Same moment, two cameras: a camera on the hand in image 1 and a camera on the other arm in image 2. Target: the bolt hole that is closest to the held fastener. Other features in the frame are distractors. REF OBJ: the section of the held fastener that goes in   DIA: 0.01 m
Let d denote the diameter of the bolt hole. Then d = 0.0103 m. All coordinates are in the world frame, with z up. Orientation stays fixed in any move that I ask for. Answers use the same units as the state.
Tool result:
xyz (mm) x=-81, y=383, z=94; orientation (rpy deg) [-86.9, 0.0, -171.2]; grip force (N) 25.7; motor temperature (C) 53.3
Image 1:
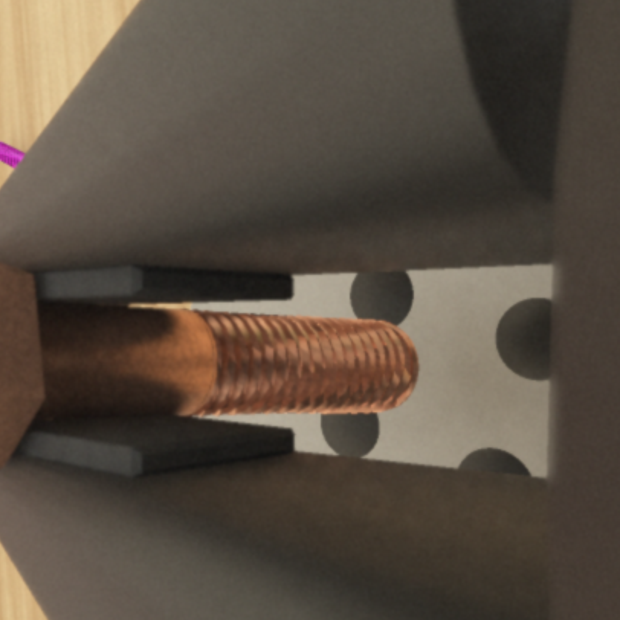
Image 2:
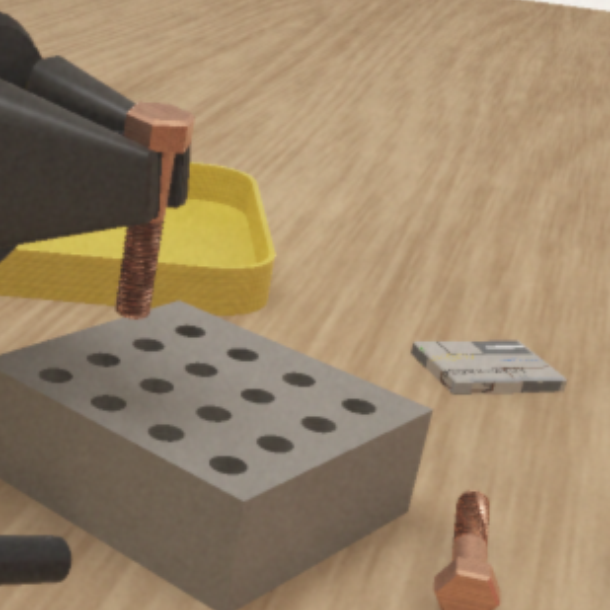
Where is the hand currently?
x=-81, y=383, z=94
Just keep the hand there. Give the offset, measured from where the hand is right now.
x=0, y=0, z=0
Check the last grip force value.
25.7 N
